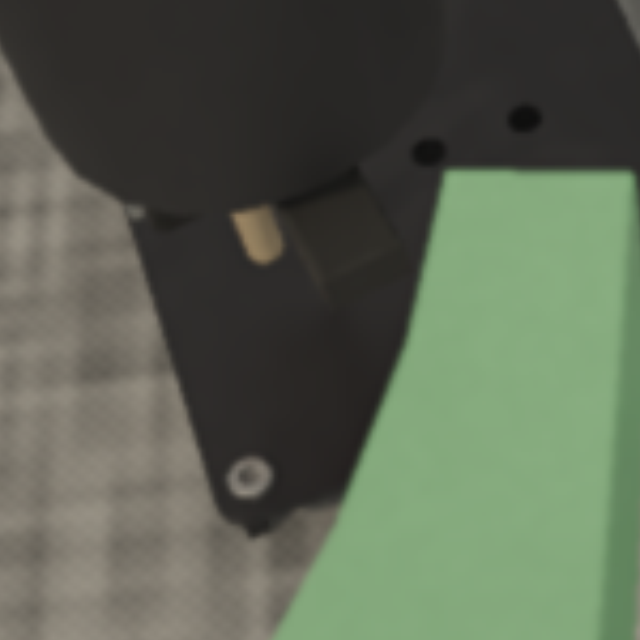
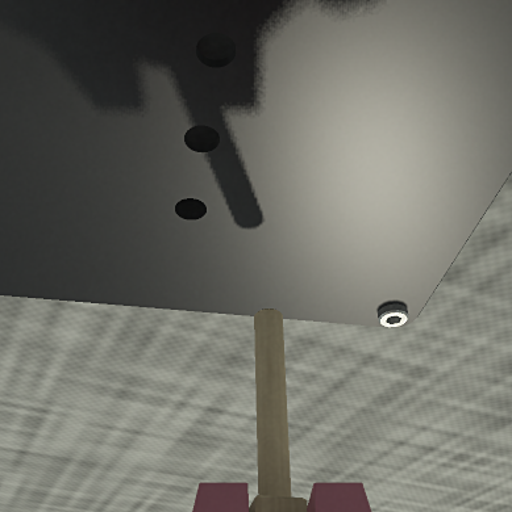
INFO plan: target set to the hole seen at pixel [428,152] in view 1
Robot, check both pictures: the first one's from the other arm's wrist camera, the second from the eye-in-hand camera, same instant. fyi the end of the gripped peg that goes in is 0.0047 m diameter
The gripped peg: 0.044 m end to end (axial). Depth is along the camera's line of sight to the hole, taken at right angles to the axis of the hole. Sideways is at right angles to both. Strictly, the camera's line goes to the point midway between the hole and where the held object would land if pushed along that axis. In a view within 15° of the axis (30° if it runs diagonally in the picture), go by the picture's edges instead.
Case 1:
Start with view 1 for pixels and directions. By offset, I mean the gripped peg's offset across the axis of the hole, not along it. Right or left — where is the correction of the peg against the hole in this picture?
Right

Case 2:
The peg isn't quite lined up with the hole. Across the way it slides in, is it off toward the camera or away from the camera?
toward
